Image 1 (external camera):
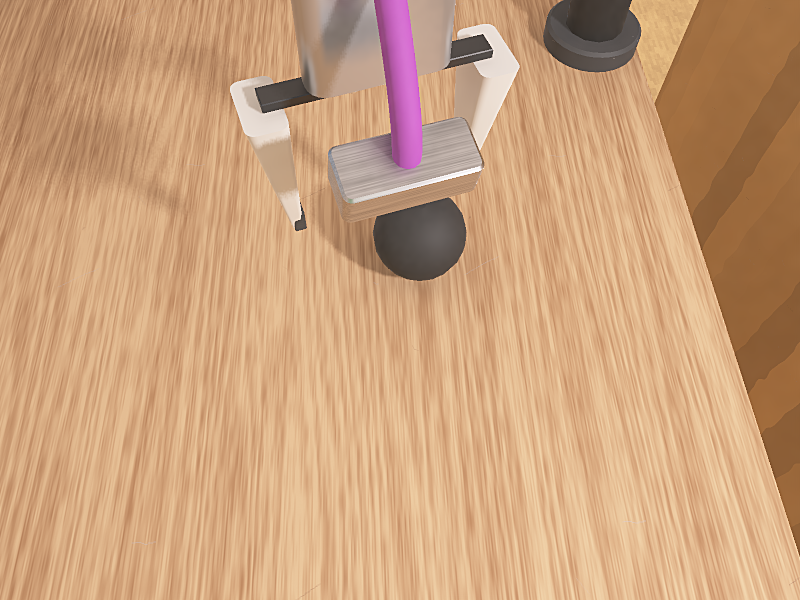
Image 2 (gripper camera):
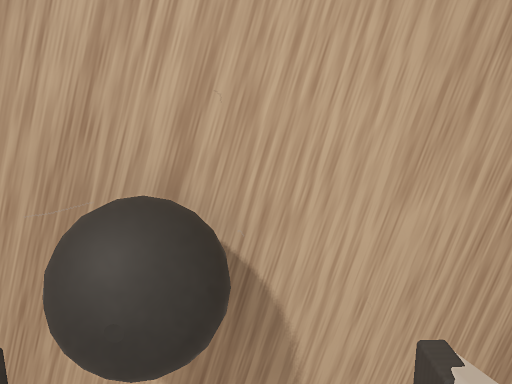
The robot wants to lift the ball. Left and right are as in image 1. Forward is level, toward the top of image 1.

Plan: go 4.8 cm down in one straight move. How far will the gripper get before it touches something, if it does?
About 3.1 cm
